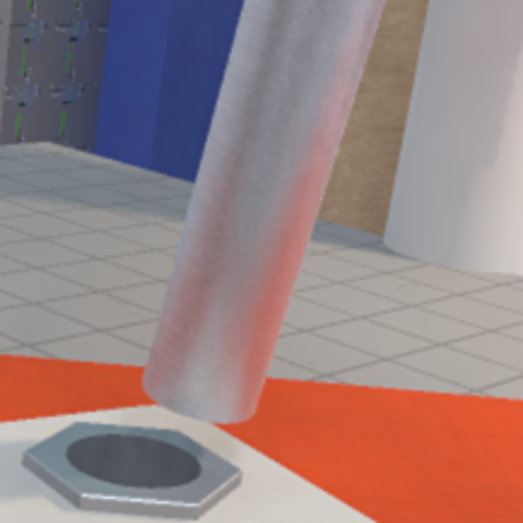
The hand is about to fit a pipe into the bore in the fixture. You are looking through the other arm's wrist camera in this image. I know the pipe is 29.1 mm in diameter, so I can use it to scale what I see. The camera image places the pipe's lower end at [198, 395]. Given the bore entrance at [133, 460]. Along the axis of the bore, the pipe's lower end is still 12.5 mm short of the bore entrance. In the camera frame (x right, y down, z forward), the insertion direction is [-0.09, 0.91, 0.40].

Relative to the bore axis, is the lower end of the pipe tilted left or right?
Left
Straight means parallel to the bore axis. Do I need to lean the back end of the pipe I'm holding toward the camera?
No.
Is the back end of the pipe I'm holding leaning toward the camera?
Yes.
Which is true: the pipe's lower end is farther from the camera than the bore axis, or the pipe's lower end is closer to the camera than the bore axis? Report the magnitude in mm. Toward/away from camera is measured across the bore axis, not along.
18.1 mm farther
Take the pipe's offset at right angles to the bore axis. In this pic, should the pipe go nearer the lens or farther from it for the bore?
Nearer
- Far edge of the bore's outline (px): [138, 436]
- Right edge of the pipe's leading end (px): [255, 409]
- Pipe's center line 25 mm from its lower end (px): [225, 303]
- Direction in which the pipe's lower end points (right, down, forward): [-0.19, 0.86, 0.48]
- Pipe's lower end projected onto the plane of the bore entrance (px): [191, 441]
